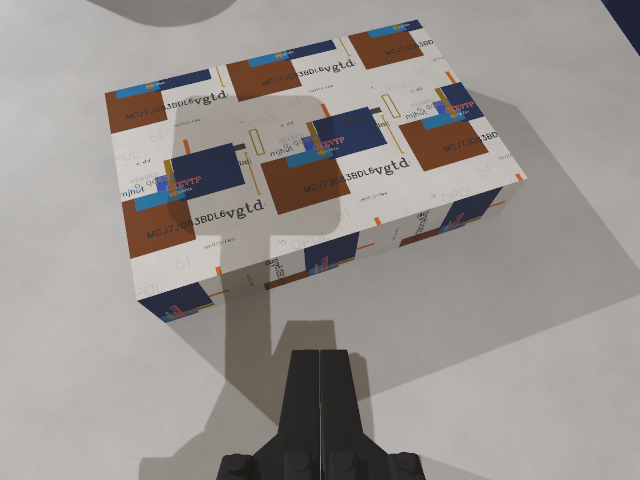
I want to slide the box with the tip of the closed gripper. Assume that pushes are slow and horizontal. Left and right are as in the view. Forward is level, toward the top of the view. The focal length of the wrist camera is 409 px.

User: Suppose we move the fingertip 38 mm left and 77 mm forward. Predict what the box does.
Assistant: It slides, and turns clockwise by about 25° (seen from above).
